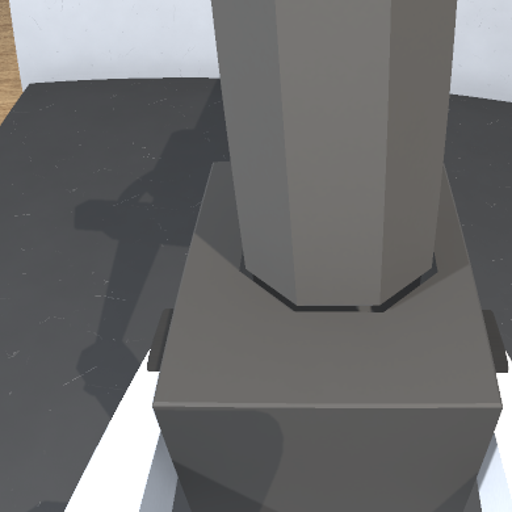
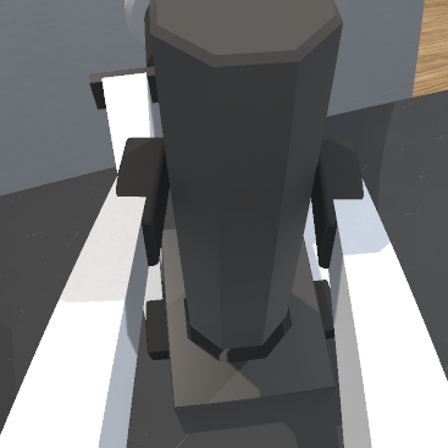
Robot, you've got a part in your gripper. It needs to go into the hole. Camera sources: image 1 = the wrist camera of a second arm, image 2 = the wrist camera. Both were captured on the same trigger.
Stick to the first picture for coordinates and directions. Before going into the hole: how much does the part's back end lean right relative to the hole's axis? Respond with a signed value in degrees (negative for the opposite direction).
-1
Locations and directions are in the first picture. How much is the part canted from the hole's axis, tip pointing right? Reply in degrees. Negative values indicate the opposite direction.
+1
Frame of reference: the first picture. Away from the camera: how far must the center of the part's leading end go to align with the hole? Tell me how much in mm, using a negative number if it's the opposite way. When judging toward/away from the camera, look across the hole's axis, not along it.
+2.4
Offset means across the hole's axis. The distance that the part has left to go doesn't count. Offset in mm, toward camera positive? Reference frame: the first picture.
2.4 mm
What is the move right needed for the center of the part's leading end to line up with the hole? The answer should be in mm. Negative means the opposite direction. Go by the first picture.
-0.1
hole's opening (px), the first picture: x=338, y=244
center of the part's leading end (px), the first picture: x=338, y=249
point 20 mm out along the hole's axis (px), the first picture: x=340, y=145
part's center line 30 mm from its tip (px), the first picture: x=336, y=86
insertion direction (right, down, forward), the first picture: [0.00, 0.65, 0.76]
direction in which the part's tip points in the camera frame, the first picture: [0.02, 0.66, 0.75]
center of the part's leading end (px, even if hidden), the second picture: x=236, y=304
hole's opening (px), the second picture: x=237, y=312
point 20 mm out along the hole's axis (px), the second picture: x=236, y=284
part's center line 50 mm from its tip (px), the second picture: x=238, y=220
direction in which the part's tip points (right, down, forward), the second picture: [0.00, 0.60, 0.80]
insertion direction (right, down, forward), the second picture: [0.03, 0.60, 0.80]
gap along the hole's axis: 0.9 mm
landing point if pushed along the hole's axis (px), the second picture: x=236, y=305
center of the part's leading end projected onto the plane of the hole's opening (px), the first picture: x=338, y=253
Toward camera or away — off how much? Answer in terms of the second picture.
2.3 mm away from the camera.
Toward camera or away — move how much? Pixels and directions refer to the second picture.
2.3 mm toward the camera.
